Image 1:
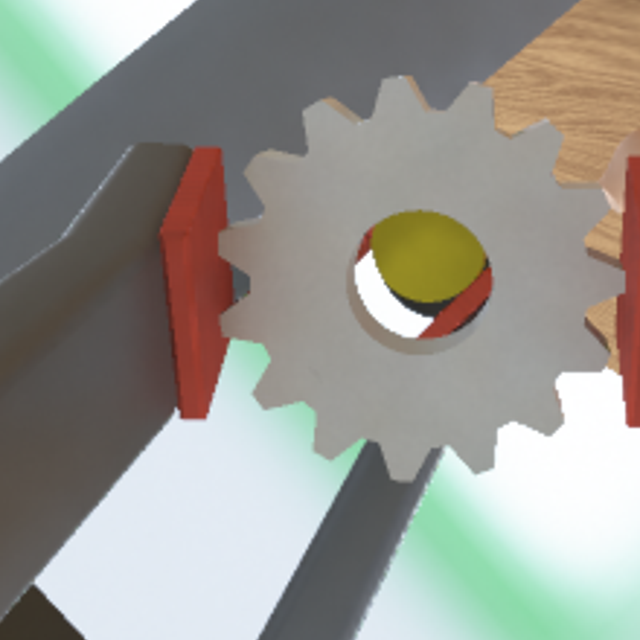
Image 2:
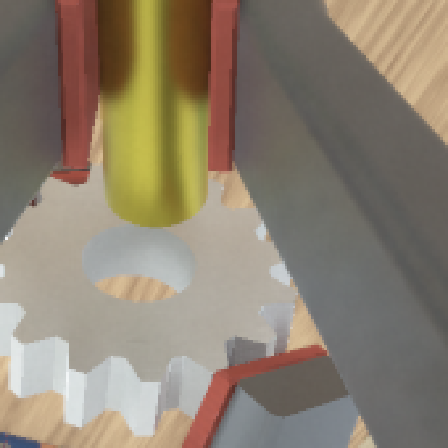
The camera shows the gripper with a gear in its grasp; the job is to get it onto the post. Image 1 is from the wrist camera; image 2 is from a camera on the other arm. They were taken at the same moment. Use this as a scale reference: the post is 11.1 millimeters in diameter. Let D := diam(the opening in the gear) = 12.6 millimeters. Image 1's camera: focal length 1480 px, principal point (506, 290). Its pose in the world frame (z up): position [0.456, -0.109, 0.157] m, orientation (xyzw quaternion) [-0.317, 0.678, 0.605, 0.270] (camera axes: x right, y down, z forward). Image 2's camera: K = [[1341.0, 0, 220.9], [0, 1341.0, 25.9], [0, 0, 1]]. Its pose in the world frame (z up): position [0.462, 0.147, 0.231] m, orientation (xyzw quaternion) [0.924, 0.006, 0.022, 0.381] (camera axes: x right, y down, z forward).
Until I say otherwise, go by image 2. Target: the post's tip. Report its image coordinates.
(156, 189)
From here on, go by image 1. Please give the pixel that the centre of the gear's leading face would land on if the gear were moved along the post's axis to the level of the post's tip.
(429, 270)
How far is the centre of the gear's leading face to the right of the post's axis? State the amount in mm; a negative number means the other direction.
0.1
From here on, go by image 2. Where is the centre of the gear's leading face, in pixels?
(139, 261)
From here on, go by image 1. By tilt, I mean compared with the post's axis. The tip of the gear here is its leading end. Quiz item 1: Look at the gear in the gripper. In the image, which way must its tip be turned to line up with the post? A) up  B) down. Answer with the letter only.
B
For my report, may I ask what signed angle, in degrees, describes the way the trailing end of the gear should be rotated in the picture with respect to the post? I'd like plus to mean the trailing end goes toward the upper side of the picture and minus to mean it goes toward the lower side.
+8°
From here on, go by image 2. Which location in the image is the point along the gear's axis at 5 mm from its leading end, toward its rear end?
(135, 295)
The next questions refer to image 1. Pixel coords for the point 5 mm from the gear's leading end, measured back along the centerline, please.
(421, 278)
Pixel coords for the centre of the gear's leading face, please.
(424, 270)
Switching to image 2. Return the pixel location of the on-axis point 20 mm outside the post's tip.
(157, 314)
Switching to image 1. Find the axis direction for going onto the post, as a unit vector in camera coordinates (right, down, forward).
[-0.01, -0.02, 1.00]
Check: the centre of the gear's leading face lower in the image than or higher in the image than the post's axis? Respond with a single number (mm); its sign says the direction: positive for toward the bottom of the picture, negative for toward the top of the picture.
2.5
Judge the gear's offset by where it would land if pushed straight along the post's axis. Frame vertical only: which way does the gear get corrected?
Toward the top
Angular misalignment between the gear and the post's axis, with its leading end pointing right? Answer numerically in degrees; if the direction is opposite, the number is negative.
1
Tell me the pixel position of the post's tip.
(428, 245)
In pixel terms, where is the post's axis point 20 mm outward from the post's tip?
(418, 241)
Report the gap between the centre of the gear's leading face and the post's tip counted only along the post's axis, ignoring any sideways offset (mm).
9.4
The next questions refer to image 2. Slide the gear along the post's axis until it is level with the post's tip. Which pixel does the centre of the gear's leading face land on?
(137, 200)
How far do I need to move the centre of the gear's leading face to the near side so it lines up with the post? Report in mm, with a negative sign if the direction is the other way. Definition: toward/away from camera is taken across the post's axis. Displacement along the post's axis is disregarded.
-1.5
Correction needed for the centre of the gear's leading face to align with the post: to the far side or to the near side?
Far side
